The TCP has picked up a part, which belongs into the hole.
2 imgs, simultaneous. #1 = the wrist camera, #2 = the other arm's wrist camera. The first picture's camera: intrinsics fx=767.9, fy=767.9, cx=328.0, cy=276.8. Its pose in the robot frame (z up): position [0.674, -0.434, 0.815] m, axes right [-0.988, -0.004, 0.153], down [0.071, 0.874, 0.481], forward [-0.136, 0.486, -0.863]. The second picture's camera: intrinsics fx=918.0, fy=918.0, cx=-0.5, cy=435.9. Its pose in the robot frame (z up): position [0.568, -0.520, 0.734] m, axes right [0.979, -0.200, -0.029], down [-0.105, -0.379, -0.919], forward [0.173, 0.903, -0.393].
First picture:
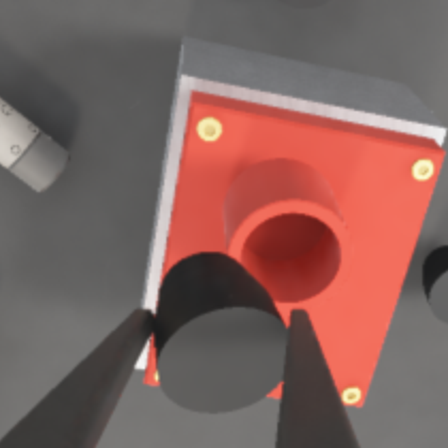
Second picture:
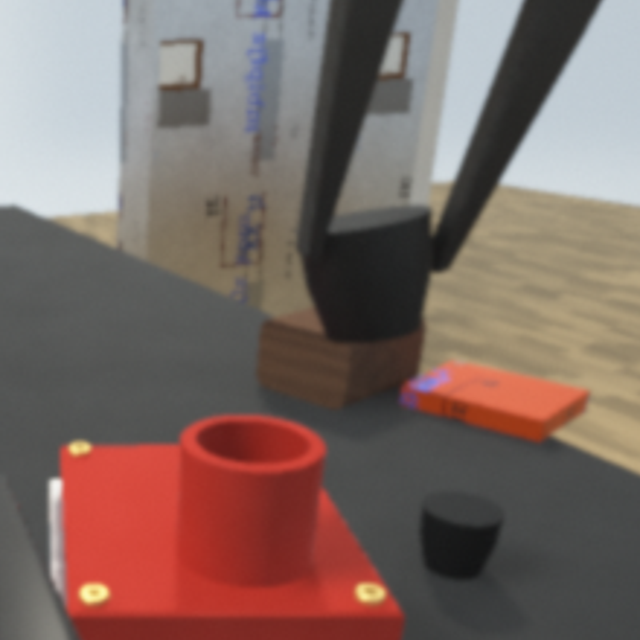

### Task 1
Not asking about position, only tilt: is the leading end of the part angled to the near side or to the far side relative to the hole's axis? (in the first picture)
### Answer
near side
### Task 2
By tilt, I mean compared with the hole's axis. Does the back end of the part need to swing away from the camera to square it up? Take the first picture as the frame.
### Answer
No
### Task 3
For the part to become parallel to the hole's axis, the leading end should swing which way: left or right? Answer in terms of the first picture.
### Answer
right
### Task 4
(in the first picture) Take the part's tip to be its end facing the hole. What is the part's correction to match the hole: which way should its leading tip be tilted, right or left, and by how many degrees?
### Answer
Right, 8 degrees
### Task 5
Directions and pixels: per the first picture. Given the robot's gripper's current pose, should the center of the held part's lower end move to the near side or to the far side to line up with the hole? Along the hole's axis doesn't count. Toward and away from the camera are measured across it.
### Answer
far side
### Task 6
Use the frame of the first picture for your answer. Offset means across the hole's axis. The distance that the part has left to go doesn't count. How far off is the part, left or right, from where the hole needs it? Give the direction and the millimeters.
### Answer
19.7 mm left
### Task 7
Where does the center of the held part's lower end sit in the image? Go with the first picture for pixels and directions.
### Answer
(204, 288)
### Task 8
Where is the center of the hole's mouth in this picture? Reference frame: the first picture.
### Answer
(291, 259)
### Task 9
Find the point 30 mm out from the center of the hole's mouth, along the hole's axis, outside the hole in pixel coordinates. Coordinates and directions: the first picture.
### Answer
(307, 326)
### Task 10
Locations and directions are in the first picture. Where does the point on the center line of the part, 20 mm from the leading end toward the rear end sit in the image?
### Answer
(224, 352)
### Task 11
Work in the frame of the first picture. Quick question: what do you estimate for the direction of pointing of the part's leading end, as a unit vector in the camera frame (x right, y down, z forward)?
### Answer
[-0.30, -0.58, 0.76]
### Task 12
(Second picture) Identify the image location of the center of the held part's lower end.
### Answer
(372, 331)
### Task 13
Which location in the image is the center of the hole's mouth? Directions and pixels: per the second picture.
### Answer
(252, 440)
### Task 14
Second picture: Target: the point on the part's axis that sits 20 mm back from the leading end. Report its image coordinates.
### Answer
(363, 234)
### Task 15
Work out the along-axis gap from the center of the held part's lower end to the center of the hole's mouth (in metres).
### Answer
0.0256 m
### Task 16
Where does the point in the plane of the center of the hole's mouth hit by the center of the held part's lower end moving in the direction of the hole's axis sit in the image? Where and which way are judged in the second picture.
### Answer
(357, 445)
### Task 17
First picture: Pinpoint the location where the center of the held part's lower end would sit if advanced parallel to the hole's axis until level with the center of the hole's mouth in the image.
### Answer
(203, 233)
